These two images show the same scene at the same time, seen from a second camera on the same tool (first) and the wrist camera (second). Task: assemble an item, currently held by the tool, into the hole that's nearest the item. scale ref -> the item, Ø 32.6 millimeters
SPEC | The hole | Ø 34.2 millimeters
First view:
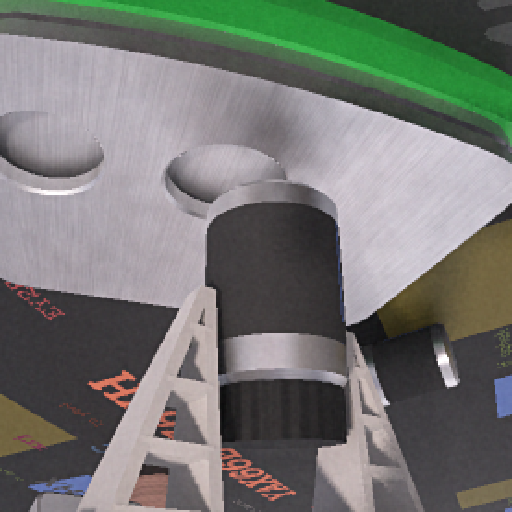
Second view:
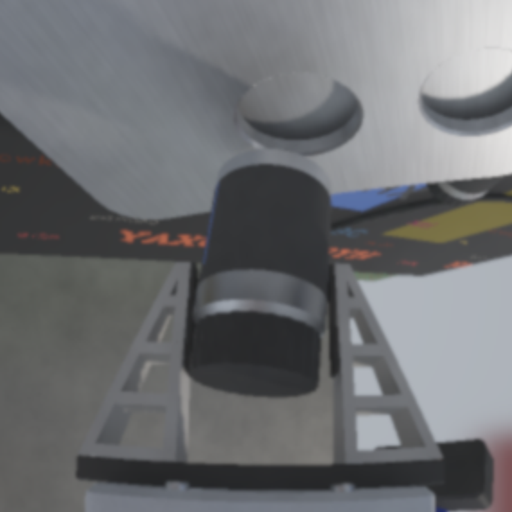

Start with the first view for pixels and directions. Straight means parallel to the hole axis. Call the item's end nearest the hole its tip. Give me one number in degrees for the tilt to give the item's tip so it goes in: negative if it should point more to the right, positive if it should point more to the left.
-2°
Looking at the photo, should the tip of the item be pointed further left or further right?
It should be pointed further right.
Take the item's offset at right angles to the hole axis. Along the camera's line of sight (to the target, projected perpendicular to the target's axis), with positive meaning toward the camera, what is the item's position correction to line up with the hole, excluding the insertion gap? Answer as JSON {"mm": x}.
{"mm": -7.8}
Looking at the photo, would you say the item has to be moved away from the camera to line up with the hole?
Yes
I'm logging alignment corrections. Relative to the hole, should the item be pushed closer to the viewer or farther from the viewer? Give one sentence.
It should be pushed farther from the viewer.
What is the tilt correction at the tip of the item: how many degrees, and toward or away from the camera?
6° away from the camera
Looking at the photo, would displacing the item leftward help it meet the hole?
Yes
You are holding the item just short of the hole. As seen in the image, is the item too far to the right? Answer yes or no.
Yes
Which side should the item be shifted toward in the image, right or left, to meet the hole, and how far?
Left, 12.5 mm
